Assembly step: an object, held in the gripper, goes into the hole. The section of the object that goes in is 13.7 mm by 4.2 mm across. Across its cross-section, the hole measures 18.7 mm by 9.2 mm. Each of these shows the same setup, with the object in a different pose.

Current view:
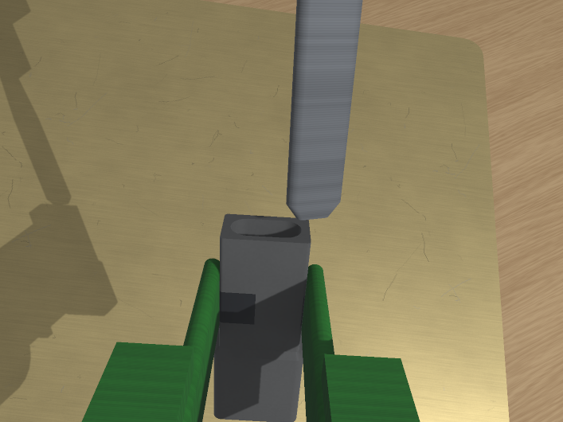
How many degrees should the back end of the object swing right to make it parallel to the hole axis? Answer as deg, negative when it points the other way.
1
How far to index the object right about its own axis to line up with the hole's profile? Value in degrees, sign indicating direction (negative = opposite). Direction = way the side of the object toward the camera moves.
-16
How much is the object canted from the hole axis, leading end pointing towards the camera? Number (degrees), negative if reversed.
0
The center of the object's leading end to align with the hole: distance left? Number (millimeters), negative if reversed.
11
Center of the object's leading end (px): (312, 216)
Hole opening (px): (266, 228)
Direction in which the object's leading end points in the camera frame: [-0.03, 0.88, 0.48]

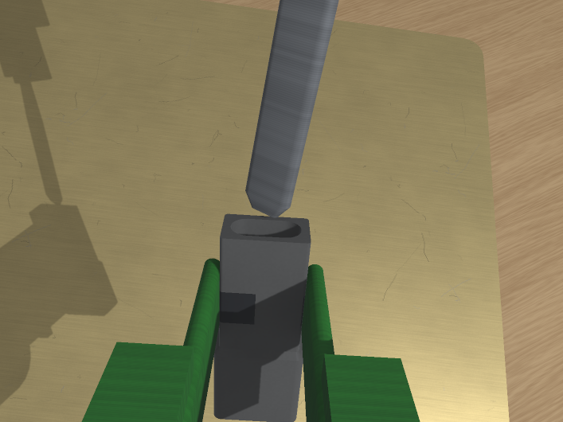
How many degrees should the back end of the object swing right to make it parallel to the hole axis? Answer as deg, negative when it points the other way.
-8
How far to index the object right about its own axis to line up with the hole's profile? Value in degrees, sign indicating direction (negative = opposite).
31
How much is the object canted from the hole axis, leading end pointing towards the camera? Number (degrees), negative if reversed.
-1
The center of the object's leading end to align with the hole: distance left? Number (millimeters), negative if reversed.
-1
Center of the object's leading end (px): (264, 211)
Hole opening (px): (266, 228)
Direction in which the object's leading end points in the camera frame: [-0.18, 0.86, 0.48]

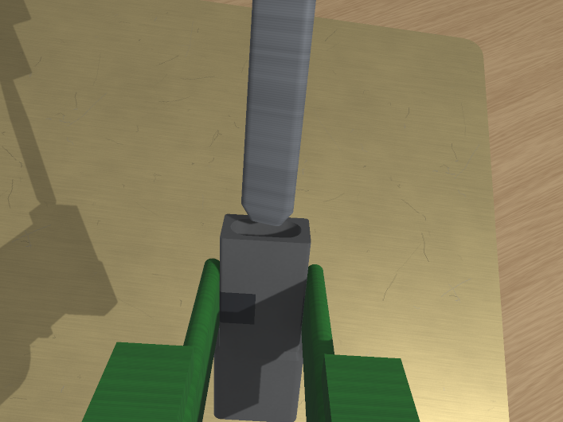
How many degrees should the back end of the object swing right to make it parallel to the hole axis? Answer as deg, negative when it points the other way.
-1
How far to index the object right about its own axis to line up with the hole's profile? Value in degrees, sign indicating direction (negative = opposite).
18
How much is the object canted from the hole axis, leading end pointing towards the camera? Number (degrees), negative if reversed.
2
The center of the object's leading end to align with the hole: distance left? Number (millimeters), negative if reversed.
0
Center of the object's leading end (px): (265, 221)
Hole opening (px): (266, 228)
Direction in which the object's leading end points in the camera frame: [-0.08, 0.89, 0.44]

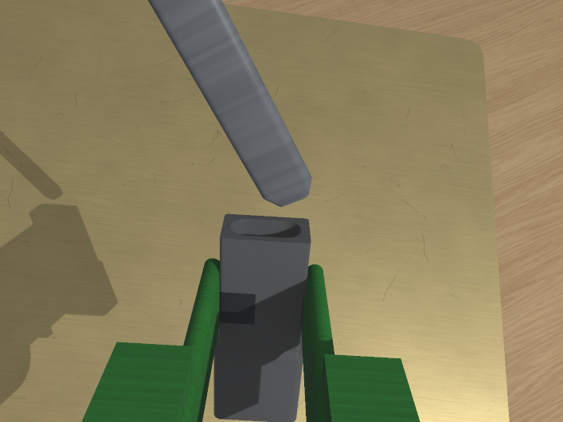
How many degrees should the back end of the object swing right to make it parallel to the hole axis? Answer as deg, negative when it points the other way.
30
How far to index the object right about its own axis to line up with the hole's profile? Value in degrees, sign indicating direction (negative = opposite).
6
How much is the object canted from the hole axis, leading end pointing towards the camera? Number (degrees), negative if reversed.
-5
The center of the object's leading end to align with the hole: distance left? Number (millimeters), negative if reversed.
7
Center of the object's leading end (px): (293, 200)
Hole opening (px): (266, 228)
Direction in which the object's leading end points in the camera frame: [0.45, 0.76, 0.47]

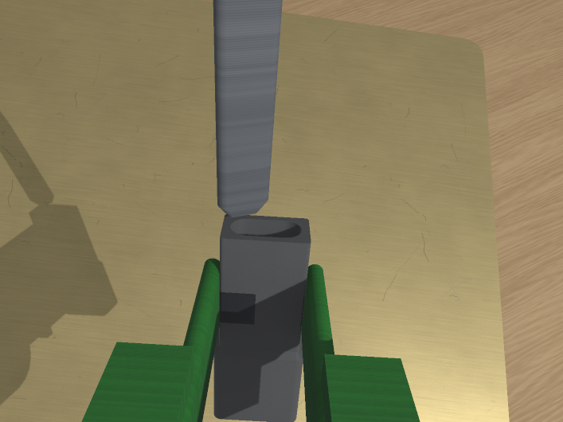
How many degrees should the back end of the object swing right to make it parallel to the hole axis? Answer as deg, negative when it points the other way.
0
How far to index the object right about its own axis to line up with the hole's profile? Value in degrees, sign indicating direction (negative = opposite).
-19
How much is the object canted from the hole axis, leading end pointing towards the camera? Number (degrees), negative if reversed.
-15
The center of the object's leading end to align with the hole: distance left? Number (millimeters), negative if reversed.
-6
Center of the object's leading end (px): (242, 212)
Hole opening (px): (266, 228)
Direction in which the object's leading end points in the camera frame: [-0.05, 0.73, 0.68]

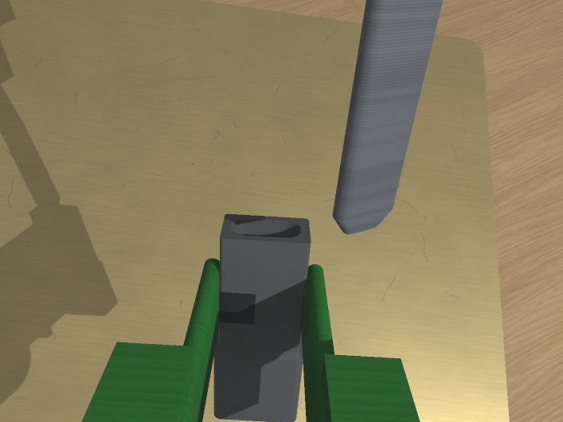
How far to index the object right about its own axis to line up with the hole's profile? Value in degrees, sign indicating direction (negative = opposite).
-29
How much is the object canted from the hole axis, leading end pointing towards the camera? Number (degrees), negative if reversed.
-7
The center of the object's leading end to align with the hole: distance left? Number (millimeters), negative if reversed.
21
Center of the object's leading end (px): (359, 227)
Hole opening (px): (266, 228)
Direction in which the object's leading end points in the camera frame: [-0.05, 0.81, 0.58]

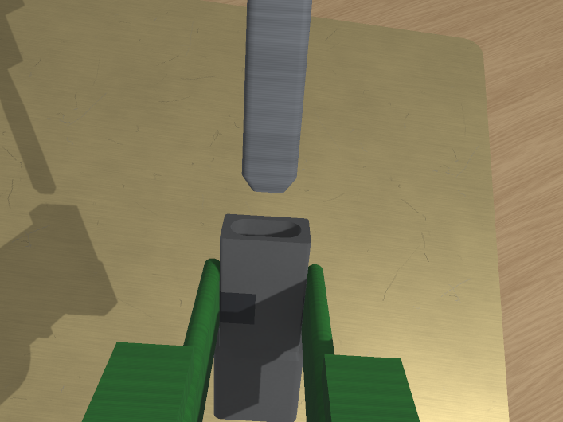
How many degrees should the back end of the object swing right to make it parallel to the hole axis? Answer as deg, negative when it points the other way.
0
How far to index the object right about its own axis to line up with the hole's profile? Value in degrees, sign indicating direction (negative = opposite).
0
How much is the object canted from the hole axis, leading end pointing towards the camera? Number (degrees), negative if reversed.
0
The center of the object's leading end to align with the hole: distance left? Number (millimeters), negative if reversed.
0
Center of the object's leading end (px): (268, 190)
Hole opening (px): (266, 228)
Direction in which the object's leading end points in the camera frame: [-0.05, 0.88, 0.47]

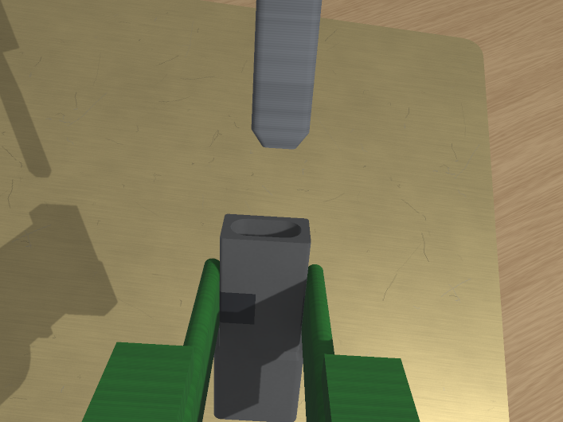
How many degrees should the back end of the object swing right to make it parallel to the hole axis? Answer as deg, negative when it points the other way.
0
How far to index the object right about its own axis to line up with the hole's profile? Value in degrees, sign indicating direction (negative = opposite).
0
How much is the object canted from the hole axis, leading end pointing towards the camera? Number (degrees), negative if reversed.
0
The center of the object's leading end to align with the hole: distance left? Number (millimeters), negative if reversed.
2
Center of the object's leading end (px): (279, 146)
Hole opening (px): (266, 228)
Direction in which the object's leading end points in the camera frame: [-0.05, 0.88, 0.47]
